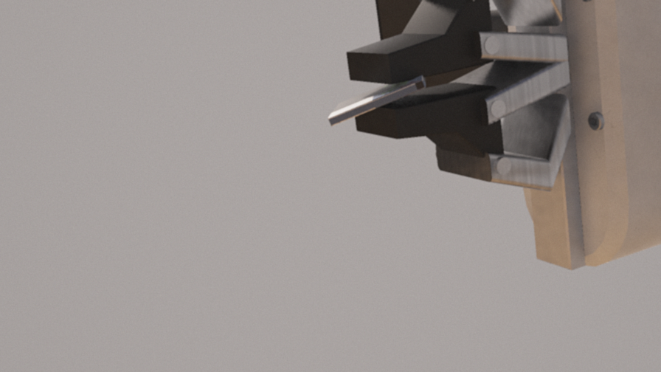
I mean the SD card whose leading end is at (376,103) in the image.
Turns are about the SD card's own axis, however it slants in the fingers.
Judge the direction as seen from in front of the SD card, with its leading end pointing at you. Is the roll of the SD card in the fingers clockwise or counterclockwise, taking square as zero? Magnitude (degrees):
counterclockwise, 15.4°
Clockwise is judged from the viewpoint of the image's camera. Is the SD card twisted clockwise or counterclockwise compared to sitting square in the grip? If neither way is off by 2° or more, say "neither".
counterclockwise
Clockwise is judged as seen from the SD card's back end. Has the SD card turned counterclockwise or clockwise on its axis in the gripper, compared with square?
clockwise
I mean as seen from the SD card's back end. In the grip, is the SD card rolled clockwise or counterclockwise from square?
clockwise
